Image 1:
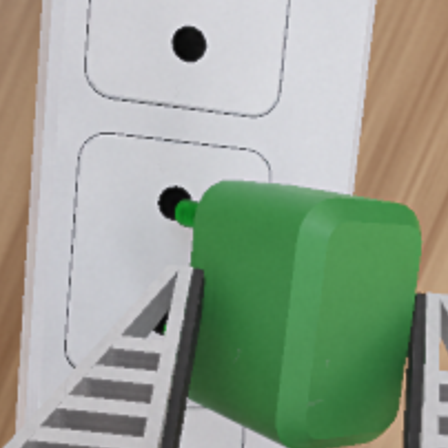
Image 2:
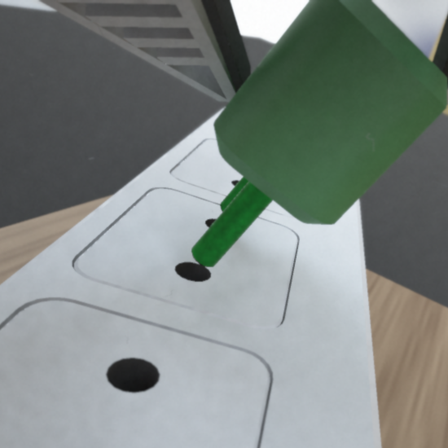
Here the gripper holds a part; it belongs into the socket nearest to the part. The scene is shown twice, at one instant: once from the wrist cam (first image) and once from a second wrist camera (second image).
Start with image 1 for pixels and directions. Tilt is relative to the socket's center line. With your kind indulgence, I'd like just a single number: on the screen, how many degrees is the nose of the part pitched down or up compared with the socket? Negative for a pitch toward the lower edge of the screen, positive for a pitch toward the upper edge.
+4°
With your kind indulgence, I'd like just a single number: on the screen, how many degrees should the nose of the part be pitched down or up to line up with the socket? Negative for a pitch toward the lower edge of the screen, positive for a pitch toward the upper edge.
-4°
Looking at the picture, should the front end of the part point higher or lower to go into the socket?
lower
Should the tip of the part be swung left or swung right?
It should be swung right.
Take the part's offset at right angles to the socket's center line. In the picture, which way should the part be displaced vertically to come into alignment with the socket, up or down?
Up
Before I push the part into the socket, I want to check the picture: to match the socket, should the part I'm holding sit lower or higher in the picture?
higher
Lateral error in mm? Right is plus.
0.8 mm
